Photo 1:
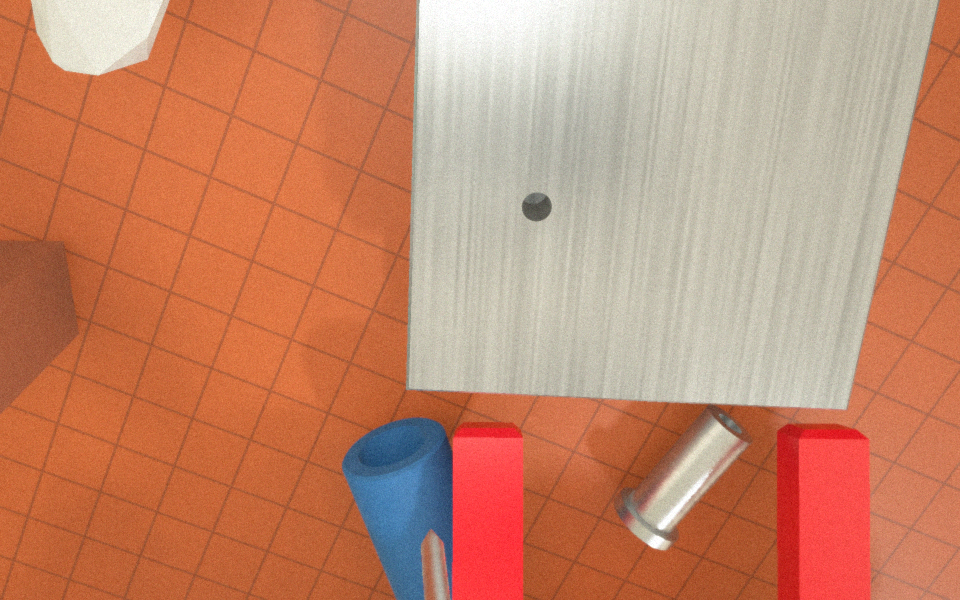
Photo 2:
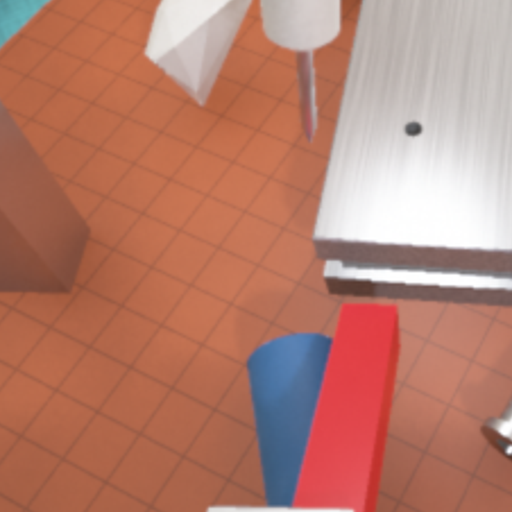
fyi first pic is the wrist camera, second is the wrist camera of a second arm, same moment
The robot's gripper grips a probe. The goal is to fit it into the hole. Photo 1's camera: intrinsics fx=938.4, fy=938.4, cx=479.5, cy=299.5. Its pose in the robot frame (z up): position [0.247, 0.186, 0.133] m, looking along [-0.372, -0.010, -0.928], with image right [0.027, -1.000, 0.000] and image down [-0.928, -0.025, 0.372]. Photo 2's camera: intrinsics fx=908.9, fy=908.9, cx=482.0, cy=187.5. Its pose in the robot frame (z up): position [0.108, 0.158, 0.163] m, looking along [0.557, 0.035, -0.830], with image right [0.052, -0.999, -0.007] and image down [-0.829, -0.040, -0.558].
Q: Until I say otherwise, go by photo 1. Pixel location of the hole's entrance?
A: (536, 206)

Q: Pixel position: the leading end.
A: (430, 530)

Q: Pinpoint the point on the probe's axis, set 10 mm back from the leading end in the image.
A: (435, 581)

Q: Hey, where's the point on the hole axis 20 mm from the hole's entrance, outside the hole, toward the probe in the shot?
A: (547, 261)

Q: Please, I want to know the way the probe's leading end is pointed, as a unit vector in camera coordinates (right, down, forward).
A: [-0.10, -0.23, 0.97]

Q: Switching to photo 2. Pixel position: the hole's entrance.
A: (413, 129)

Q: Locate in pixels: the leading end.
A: (309, 142)

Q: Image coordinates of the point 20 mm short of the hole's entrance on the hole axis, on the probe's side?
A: (405, 60)

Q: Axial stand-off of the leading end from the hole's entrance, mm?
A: 29.9 mm

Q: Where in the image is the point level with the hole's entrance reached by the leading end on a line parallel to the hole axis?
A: (337, 241)

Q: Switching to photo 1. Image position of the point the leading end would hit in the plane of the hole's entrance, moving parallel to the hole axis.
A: (441, 395)

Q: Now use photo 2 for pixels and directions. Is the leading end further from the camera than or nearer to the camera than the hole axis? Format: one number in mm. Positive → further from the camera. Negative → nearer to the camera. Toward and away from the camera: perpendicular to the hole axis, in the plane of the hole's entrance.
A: -22.2

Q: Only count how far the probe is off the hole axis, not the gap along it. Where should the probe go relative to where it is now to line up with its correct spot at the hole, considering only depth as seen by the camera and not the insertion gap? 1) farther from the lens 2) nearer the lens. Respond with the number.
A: 1

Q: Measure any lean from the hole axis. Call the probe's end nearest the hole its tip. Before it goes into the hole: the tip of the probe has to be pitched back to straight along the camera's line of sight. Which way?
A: Away from the lens

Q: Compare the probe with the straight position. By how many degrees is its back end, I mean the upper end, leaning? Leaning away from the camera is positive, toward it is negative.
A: +7°

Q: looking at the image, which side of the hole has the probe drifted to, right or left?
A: left

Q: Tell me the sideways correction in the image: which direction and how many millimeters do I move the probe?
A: Right, 17.8 mm

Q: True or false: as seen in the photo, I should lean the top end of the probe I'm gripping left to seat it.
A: True

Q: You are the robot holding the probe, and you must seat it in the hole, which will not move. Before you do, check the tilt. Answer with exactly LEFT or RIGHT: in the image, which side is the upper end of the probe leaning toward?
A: RIGHT

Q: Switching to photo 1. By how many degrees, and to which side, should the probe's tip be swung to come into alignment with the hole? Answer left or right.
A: 6 degrees, right

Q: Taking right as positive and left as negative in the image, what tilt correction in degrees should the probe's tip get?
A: 6°
